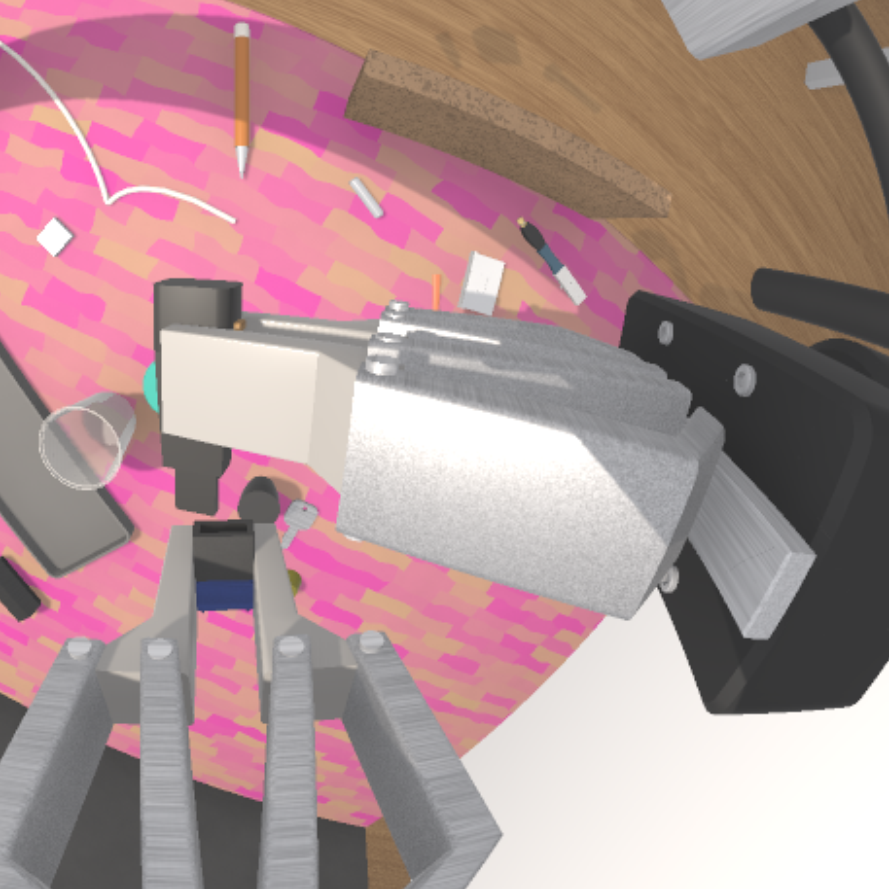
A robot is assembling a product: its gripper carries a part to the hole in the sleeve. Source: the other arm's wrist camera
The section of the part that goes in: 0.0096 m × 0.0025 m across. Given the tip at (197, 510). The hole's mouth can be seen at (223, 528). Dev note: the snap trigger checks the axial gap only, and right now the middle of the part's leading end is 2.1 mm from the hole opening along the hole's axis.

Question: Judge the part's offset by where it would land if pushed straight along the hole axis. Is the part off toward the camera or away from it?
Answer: away
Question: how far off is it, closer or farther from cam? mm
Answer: farther, 5 mm
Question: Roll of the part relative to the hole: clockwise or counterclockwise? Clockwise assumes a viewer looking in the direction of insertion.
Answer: Clockwise
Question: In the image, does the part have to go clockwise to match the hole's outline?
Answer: No.
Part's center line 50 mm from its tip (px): (198, 290)
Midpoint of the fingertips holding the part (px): (187, 366)
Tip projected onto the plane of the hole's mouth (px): (197, 517)
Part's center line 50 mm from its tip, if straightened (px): (186, 290)
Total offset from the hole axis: 7 mm
